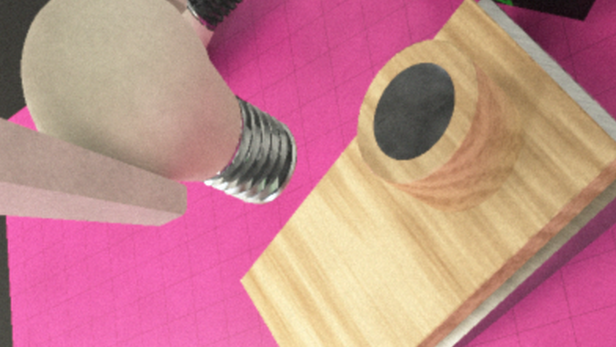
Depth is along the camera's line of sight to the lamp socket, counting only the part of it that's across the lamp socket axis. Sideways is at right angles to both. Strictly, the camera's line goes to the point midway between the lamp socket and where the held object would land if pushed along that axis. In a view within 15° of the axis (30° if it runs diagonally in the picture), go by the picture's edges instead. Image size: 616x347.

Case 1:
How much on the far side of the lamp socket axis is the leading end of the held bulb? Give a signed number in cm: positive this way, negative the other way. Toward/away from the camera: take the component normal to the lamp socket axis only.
1.32

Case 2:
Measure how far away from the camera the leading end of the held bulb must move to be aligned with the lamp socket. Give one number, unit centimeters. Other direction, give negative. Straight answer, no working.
-1.32

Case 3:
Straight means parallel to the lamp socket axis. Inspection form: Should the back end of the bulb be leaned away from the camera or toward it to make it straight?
The back end should be leaned 2° away from the camera.

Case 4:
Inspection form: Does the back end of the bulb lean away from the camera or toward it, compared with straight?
The back end leans 2° toward the camera.

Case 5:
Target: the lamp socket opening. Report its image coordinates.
(412, 112)

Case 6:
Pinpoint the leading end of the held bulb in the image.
(267, 164)

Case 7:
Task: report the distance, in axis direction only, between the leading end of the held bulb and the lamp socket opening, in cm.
1.13

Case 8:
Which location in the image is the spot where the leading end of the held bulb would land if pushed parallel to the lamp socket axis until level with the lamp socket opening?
(309, 184)

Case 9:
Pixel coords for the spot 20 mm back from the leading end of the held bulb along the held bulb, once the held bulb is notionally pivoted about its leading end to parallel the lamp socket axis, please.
(172, 119)
